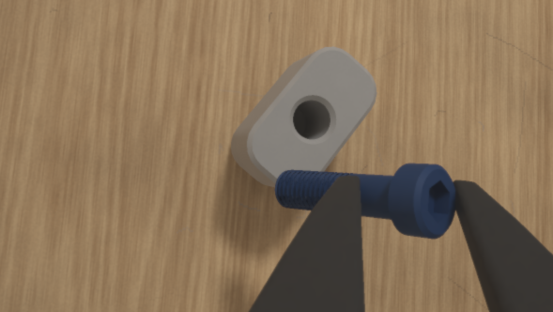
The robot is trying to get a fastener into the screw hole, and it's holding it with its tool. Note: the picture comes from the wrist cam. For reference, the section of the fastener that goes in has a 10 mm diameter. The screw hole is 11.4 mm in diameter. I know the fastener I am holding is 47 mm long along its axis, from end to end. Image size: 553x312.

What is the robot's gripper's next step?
Swing the fastener's back end 28.7° nearer to the camera, pivoting on its tip. Move the fastener 19 mm toward the top of the picture and 10 mm further from the camera. Then push it straight in.
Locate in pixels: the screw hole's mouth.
(313, 119)
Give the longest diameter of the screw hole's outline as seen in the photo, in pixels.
40 px
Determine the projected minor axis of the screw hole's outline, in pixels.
37 px
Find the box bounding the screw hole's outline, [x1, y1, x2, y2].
[294, 99, 331, 139]
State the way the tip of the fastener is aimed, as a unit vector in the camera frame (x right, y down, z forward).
[-0.71, 0.10, 0.70]
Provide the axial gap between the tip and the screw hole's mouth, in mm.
11 mm
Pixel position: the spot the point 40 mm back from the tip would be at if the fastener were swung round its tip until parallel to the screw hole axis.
(337, 200)
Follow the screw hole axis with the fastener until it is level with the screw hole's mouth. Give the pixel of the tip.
(278, 186)
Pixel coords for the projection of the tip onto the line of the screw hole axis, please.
(324, 117)
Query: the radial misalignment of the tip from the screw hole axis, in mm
21 mm
